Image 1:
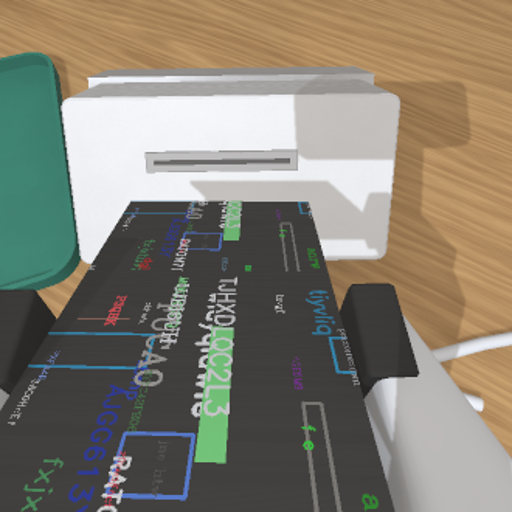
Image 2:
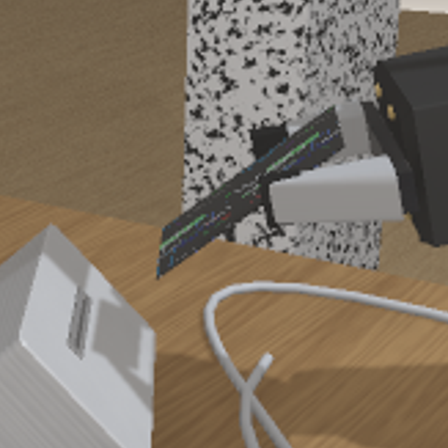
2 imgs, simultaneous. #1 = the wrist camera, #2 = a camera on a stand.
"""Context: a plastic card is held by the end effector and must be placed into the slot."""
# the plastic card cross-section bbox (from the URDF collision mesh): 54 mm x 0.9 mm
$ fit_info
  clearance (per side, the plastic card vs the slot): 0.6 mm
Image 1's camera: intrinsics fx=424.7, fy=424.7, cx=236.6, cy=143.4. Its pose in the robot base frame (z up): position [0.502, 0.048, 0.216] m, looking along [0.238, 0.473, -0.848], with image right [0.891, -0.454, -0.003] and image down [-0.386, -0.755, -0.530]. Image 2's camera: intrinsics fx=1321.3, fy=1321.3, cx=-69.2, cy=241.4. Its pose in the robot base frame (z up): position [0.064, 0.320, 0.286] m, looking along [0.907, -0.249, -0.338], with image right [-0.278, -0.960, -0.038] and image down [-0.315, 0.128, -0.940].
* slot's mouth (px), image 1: [221, 161]
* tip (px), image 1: [219, 202]
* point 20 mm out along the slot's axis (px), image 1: [220, 179]
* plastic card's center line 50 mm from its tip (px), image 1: [199, 317]
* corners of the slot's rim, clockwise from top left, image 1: [153, 160], [289, 158], [289, 163], [154, 165]
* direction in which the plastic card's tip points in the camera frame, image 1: [0.04, -0.31, 0.95]
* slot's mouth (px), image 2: [81, 320]
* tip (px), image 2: [159, 252]
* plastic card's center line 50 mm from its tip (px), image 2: [261, 180]
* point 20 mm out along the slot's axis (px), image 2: [117, 291]
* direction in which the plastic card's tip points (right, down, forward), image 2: [-0.72, 0.57, 0.39]
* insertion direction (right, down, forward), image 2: [-0.71, 0.61, 0.36]
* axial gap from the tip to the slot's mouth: 44 mm
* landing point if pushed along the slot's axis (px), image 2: [78, 317]
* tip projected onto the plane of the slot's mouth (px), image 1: [222, 157]
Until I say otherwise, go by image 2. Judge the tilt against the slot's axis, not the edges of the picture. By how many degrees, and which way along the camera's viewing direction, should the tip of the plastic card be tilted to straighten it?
2° toward the camera
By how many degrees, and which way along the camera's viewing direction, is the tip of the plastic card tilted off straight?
2° away from the camera
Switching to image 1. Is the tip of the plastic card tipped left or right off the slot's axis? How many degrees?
right, 2°
